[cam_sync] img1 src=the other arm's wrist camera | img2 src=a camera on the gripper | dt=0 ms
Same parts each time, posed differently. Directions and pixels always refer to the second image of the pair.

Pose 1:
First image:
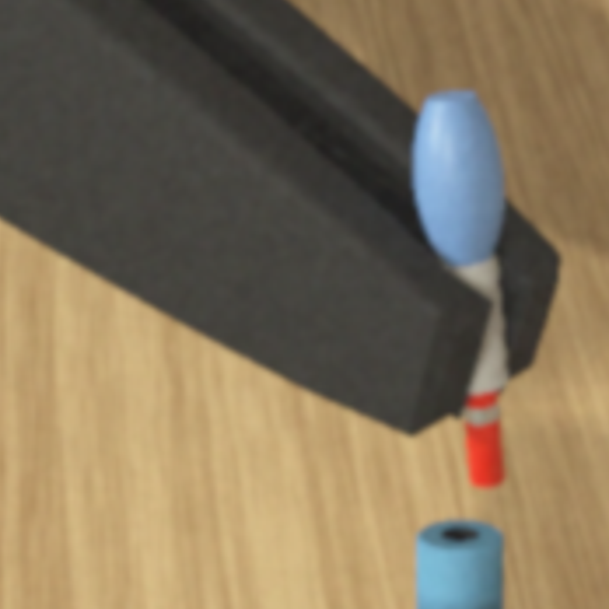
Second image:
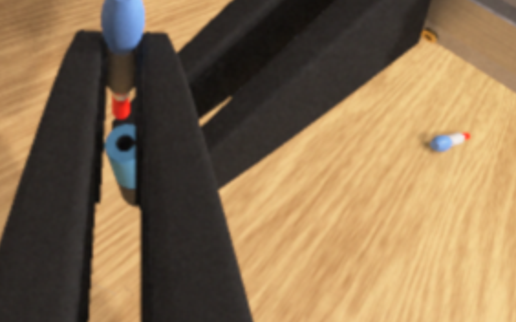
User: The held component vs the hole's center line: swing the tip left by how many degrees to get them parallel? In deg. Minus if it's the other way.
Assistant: -10

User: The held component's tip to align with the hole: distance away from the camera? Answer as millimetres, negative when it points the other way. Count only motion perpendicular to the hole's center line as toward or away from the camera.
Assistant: -3.7

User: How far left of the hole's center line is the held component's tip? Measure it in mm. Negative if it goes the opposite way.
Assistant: -1.1
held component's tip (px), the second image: (120, 111)
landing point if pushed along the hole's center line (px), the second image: (125, 127)
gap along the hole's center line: 7.2 mm

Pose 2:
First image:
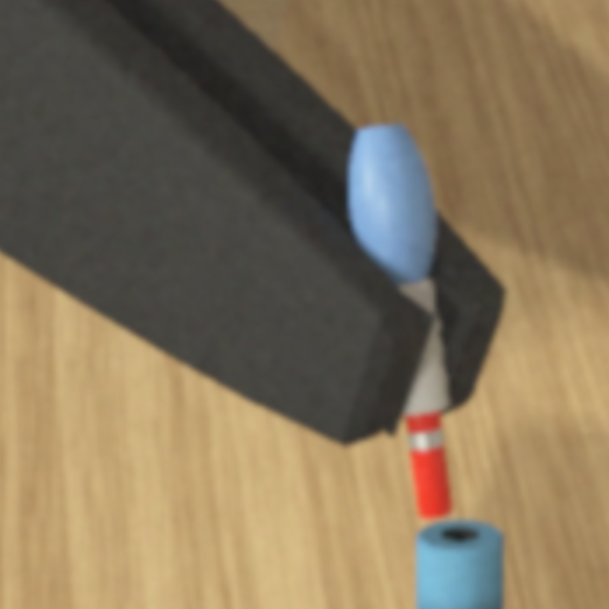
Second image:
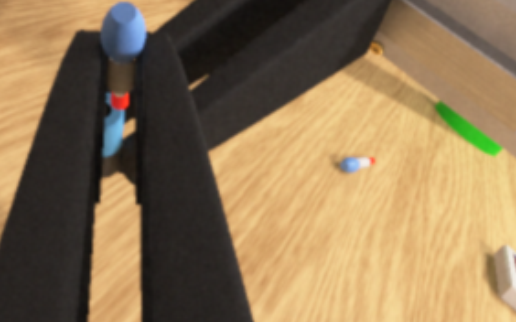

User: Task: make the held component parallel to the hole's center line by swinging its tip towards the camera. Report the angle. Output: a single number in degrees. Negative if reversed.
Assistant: 10

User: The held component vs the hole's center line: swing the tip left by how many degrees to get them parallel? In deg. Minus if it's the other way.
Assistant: 0

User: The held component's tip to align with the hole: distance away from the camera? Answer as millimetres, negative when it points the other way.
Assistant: 0.2

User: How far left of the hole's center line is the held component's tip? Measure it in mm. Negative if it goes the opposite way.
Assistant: -3.8
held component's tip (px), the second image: (119, 102)
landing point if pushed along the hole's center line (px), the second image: (119, 110)
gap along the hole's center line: 3.5 mm

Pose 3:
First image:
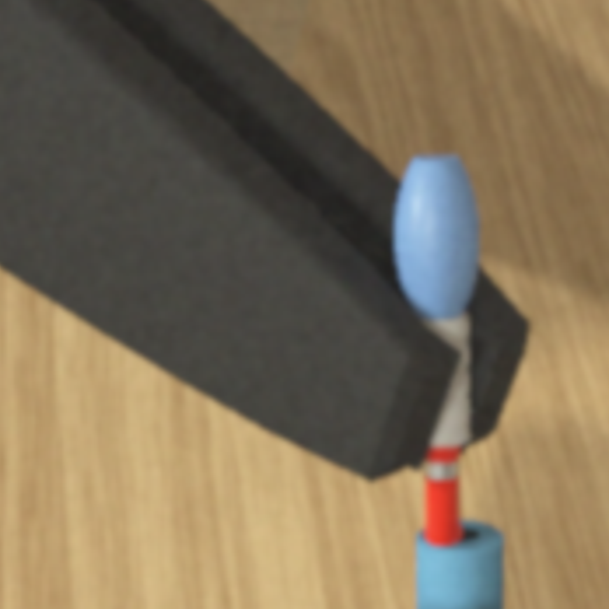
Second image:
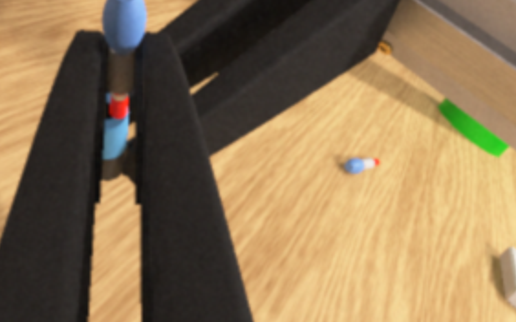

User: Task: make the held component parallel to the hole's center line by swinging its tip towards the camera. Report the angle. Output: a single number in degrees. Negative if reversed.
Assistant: 0

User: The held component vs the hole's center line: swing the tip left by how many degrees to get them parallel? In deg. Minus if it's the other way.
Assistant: -1

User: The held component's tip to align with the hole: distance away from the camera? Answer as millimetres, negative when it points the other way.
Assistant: 0.2

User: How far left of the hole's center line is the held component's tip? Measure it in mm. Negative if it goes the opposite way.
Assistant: -2.6
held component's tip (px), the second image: (118, 111)
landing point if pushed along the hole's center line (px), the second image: (118, 112)
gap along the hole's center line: 0.2 mm
